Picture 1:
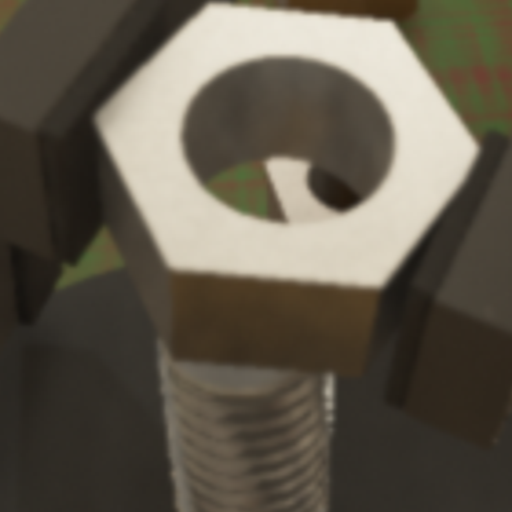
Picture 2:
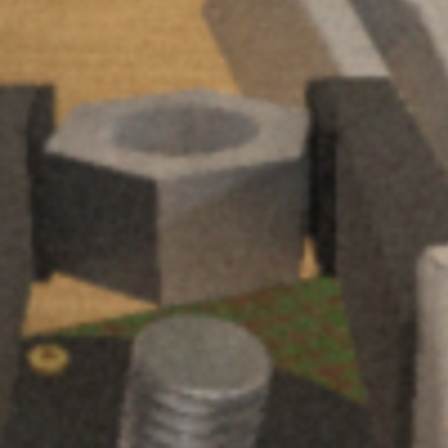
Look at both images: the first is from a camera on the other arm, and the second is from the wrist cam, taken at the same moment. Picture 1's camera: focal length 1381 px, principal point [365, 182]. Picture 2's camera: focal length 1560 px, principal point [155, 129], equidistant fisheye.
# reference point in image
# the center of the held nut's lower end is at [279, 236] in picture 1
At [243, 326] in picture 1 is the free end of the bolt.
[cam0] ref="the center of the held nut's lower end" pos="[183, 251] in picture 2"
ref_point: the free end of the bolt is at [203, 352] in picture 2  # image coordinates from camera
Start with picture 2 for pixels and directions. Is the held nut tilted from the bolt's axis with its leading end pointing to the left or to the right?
right
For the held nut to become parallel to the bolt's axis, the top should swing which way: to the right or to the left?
right
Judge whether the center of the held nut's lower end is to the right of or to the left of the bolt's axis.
left
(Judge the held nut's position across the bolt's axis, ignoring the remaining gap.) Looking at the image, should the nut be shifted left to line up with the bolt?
No
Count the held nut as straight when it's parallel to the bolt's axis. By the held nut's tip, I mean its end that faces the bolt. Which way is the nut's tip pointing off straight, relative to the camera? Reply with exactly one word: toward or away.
toward
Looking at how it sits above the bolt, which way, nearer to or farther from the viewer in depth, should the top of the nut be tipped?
Toward the viewer
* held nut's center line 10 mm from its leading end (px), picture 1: [286, 164]
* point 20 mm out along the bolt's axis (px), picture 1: [233, 159]
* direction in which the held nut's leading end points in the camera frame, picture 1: [-0.10, 0.60, 0.80]
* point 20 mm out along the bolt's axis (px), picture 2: [230, 196]
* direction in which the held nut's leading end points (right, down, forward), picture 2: [0.03, 0.95, 0.31]
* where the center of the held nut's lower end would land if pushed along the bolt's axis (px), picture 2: [168, 348]
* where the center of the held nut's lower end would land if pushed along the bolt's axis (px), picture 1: [283, 339]
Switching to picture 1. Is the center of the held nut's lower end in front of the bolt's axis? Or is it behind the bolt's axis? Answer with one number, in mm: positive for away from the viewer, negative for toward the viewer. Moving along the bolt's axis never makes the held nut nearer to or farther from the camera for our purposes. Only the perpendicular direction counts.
-1.8
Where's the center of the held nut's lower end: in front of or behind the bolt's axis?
in front
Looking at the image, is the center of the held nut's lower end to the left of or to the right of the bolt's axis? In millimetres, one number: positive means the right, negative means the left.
+3.5
